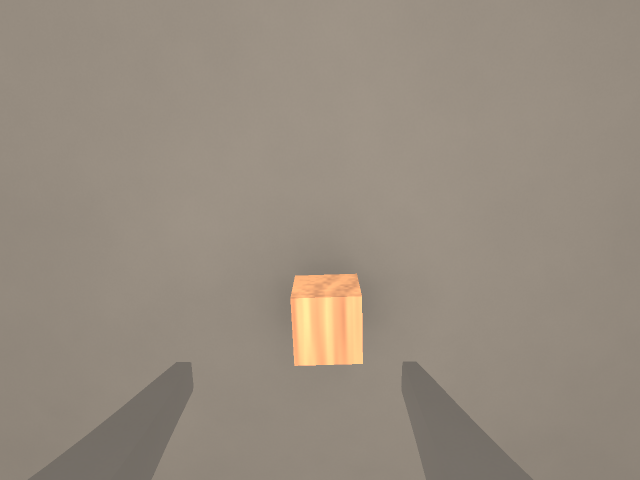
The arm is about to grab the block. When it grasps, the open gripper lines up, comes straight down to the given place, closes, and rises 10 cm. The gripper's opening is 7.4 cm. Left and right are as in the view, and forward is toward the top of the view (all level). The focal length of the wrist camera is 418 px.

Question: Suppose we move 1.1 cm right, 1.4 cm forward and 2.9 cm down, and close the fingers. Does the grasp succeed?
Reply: Yes.
